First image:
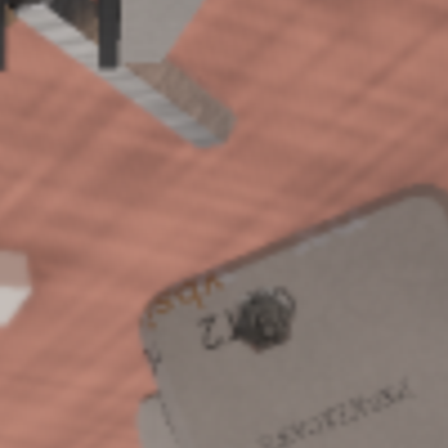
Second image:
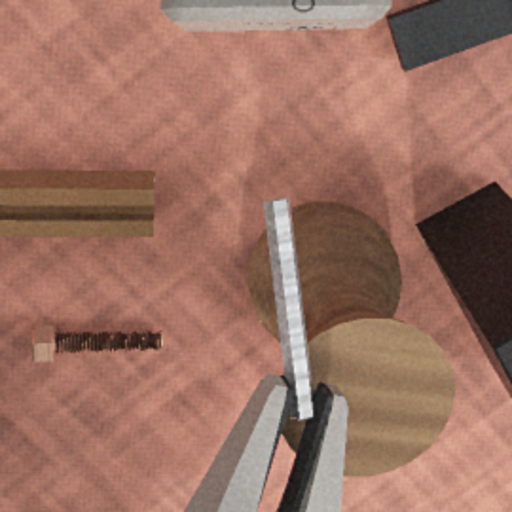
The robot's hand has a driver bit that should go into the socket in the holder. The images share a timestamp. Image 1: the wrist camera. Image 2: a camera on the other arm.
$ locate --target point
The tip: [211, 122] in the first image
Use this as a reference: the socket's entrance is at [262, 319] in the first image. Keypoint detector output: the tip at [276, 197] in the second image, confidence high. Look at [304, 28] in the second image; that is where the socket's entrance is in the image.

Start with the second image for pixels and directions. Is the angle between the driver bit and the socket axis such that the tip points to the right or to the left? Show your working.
Tip at [276, 197]
30 mm back along its center line: [297, 373]
If it were straight, that would be at [278, 375]
The difference has a component of 19.1 px to the right
At about 5.94 px/mm, that's 19.1 / 5.94 = 3.2 mm
Its tail end leans asin(3.2 / 30) = 6° that way, so its tip points to the left
Answer: Left
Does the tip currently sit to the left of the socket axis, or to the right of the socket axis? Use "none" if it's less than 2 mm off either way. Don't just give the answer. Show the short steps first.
Tip at [276, 197], socket at [304, 28]
Gap along the axis ≈ 27.8 mm
Pushed straight in, it lands at [273, 31]
Its miss has a component of 30.7 px to the left
Scale that way ≈ 6.17 px/mm
Offset = 30.7 / 6.17 = 5.0 mm
Answer: Left
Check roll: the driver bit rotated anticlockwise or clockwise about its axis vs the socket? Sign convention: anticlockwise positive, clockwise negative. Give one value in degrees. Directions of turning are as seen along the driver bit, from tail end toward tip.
-17
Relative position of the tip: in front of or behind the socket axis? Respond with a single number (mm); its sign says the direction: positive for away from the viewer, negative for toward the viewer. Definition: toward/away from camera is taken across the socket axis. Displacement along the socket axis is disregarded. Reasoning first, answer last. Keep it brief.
The second image: tip at [276, 197], socket at [304, 28]
The first image: tip at [211, 122], socket at [262, 319]
Let g be the gap along the axis, d the offset away from the second image's camera, and s the offset to the right in the second image
s ≈ -5.0 mm
In the second image it looks 28.3 mm out along the axis: 1.0 g + 0.06 d = 28.3
In the first image it looks 14.0 mm out along the axis: 0.27 g + 0.89 d + 0.37 s = 14.0
Solving: g = 27.7 mm, d = 9.4 mm
Answer: 9.4
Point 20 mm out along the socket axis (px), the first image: [216, 272]
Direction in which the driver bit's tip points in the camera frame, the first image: [0.39, 0.15, 0.91]
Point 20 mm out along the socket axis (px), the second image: [306, 155]
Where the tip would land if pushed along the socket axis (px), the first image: [276, 206]
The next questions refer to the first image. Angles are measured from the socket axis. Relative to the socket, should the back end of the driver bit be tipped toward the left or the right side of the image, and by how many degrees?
Toward the right side, 6 degrees
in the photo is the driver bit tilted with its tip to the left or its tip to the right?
right
